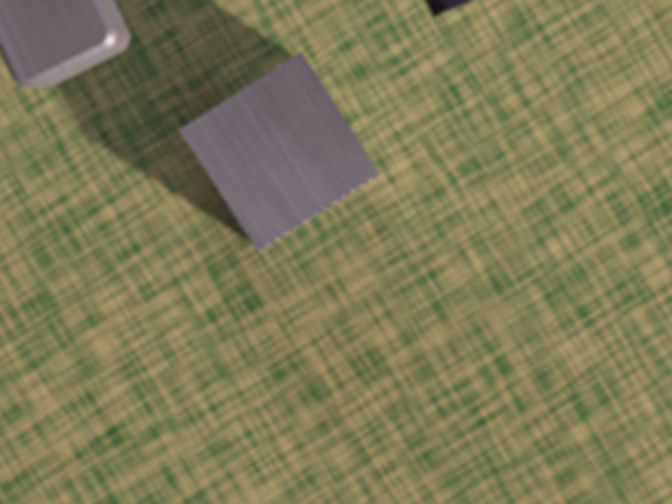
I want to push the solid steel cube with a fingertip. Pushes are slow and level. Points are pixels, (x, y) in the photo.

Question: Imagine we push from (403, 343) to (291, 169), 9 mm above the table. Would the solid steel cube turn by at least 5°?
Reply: No
